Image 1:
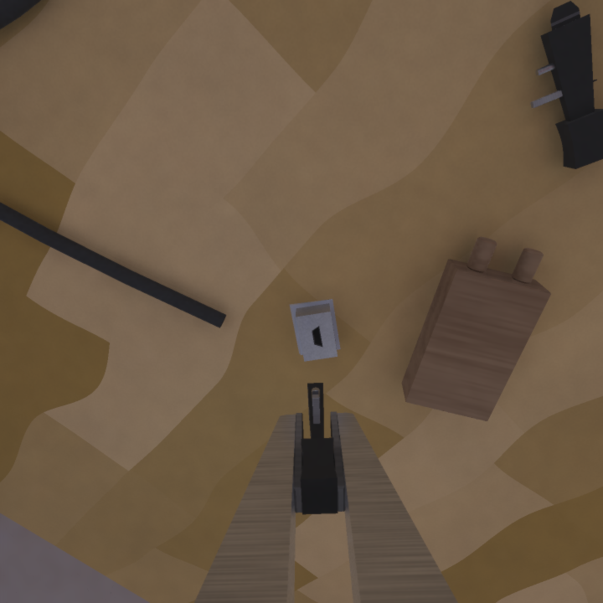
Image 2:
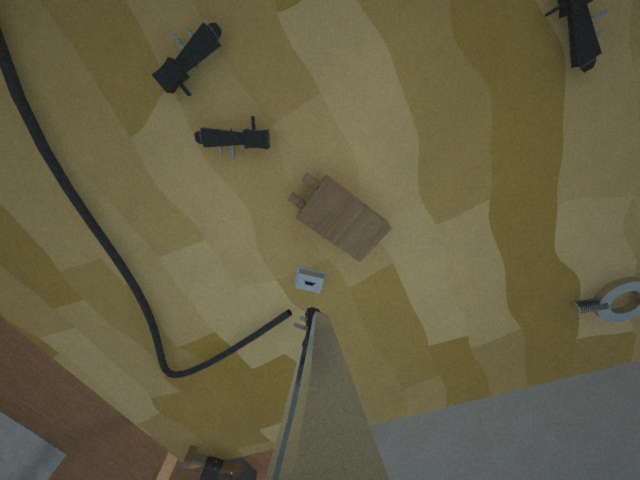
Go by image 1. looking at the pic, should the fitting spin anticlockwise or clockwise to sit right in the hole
anticlockwise
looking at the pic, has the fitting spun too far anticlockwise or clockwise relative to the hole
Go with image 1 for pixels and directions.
clockwise
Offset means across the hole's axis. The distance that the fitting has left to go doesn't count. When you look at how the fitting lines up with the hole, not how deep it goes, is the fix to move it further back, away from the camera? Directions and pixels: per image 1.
No
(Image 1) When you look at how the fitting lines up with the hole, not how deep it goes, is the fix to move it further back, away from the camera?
No
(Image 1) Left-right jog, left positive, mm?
-1.5 mm
